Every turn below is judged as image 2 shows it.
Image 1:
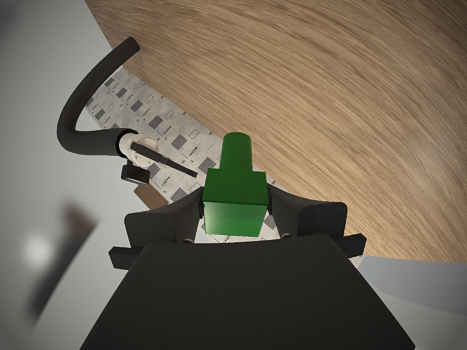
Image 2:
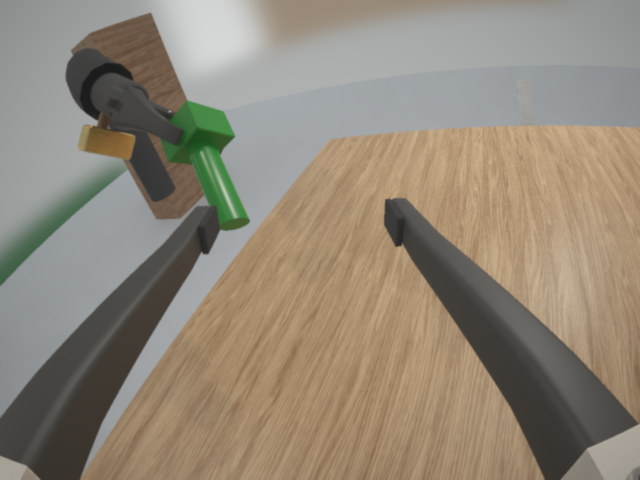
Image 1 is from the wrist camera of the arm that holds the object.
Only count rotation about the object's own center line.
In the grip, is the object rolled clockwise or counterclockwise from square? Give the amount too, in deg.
6 degrees counterclockwise

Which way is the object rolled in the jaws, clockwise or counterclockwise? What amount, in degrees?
6 degrees counterclockwise
